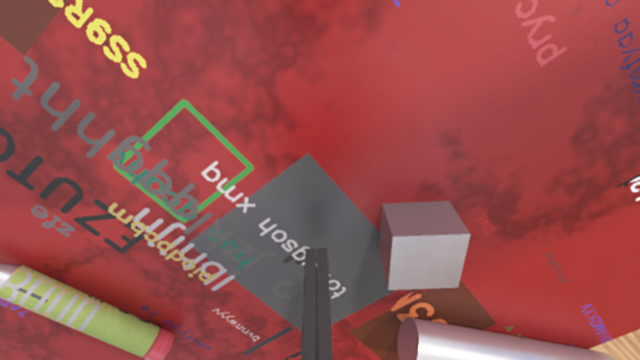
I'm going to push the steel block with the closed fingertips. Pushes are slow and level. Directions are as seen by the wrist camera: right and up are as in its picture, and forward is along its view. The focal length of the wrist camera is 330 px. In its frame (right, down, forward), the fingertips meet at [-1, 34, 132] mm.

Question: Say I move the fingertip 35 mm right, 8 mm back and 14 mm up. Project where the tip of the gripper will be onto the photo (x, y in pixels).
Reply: [410, 232]

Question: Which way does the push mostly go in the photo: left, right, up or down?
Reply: right

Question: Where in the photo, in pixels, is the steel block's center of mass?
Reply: [419, 244]

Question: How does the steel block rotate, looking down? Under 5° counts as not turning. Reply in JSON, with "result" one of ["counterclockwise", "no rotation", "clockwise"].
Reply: {"result": "clockwise"}

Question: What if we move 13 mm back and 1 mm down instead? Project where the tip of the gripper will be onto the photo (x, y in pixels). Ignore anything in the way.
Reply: [317, 276]

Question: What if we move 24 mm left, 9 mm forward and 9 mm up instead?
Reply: [260, 239]

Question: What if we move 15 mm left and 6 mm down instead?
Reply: [278, 280]

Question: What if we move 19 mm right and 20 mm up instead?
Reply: [364, 216]
